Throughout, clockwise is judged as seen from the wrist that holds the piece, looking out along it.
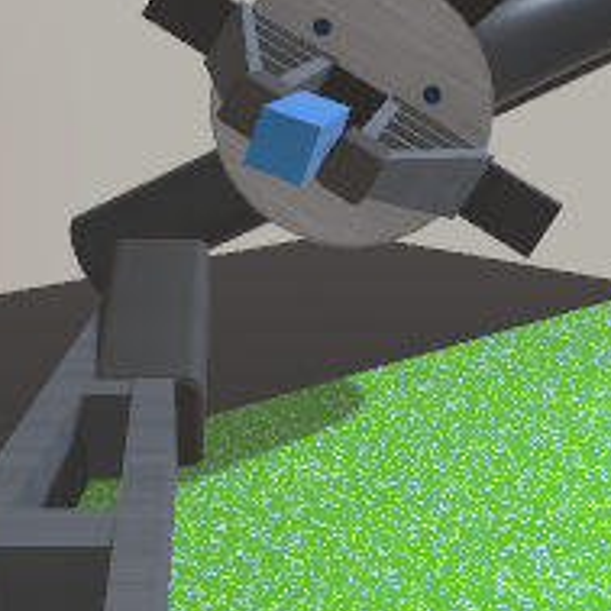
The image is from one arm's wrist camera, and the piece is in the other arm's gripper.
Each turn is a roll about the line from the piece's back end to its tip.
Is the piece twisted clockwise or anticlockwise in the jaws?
Clockwise
